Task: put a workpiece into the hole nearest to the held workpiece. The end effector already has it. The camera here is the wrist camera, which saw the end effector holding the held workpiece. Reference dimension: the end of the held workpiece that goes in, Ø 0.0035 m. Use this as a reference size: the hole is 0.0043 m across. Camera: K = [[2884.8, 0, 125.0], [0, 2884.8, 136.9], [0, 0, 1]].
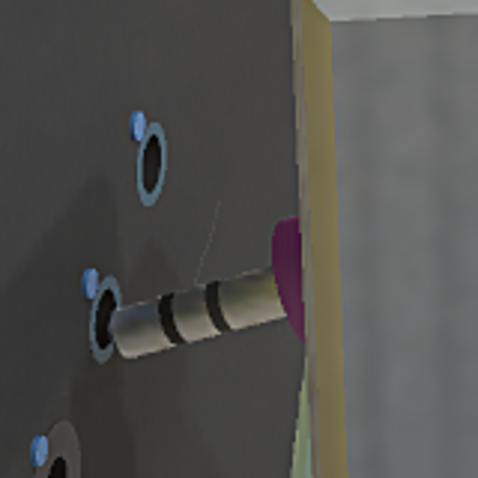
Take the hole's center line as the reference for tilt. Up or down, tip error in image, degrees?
Down 19.4°
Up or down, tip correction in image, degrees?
Up 19.4°
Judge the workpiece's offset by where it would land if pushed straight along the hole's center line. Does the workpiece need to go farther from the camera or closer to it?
Farther from the camera, by 2.1 mm.
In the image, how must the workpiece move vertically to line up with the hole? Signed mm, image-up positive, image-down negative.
+1.0 mm
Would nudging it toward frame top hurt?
No
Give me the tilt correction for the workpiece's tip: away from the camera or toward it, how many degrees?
Toward the camera, 6.4°
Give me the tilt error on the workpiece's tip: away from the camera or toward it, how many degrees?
Away from the camera, 6.4°
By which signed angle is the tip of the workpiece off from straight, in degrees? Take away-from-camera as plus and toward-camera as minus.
+6.4°
